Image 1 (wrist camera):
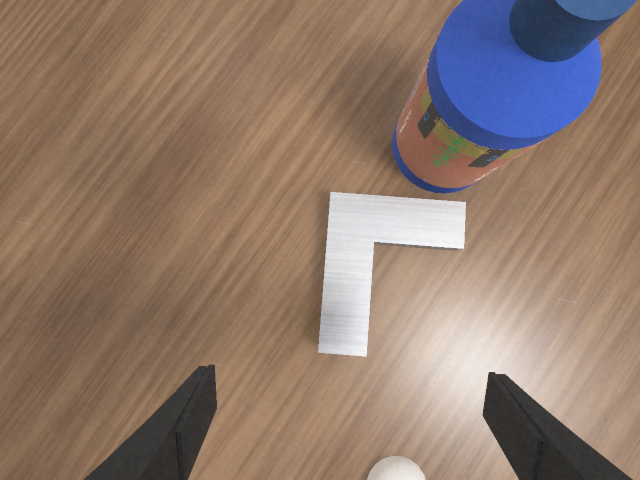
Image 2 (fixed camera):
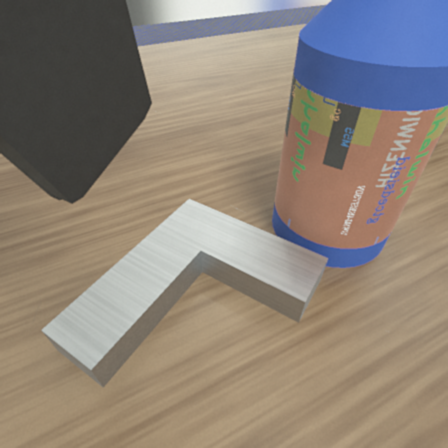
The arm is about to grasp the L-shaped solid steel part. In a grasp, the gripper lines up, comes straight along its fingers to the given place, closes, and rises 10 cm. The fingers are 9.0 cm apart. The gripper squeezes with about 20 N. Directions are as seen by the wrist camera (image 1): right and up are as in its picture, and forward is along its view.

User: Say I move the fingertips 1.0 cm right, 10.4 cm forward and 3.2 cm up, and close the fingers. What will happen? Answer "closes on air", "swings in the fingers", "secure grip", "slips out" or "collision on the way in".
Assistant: secure grip

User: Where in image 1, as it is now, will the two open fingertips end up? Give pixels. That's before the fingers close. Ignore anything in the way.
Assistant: [279, 269] and [428, 272]

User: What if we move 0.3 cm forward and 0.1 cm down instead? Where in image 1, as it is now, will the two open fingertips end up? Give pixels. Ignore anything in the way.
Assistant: [218, 386] and [481, 393]

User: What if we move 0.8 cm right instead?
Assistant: [239, 386] and [508, 393]
